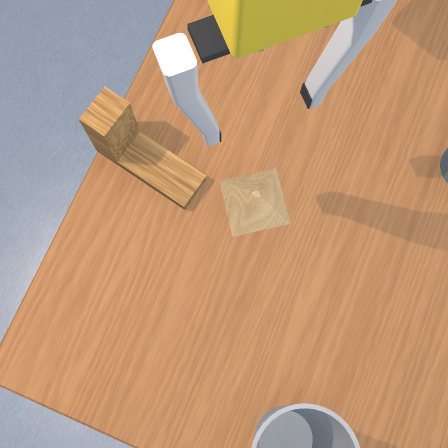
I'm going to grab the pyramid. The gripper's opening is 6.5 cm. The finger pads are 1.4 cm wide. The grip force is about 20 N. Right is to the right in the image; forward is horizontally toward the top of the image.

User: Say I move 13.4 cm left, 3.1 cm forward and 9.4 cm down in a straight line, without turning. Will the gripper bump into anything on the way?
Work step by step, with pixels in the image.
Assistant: Path of the gripper's tip: (261, 116) to (96, 126)
Height above the table: 12.9 cm to 3.5 cm
After 9.9 cm, a finger hits the stepped block at (108, 130).
Answer: Yes
